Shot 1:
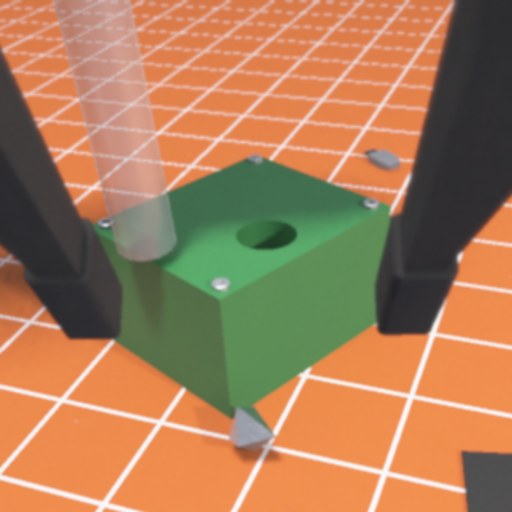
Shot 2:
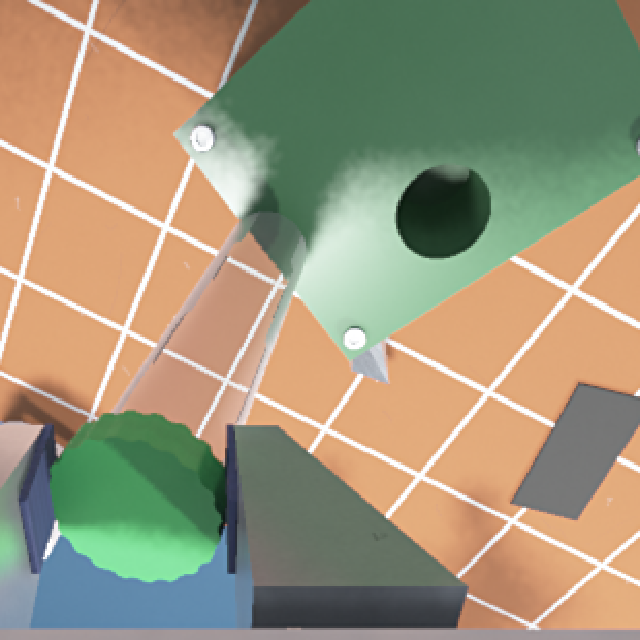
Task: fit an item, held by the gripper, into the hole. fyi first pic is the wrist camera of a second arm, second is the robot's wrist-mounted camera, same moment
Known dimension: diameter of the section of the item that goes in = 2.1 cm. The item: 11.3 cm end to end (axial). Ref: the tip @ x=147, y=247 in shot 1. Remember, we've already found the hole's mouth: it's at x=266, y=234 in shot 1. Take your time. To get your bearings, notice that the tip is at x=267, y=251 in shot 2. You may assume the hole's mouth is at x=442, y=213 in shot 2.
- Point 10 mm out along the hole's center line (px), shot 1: x=265, y=209
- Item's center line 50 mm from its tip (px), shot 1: x=115, y=104
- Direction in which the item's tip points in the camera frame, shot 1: [0.08, 0.73, 0.68]
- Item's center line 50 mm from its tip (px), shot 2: x=226, y=331
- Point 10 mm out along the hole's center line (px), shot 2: x=445, y=225
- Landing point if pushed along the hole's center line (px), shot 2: x=268, y=246
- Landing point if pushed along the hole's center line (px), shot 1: x=149, y=256
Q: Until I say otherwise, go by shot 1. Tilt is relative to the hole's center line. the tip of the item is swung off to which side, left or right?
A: right
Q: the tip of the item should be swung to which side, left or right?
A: left
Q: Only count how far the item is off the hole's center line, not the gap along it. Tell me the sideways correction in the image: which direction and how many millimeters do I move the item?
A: Right, 44 mm
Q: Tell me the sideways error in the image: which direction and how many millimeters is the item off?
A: Left, 44 mm
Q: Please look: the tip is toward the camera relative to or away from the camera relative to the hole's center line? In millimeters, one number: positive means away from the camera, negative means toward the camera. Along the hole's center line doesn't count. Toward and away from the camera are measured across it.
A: -9
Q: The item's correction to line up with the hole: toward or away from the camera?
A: Away
